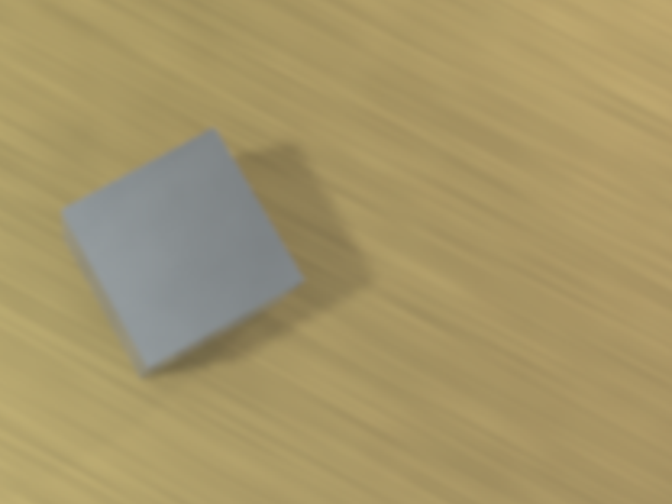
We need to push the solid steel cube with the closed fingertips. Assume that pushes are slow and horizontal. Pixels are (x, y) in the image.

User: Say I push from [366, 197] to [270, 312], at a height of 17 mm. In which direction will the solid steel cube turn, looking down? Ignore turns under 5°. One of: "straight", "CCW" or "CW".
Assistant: CW
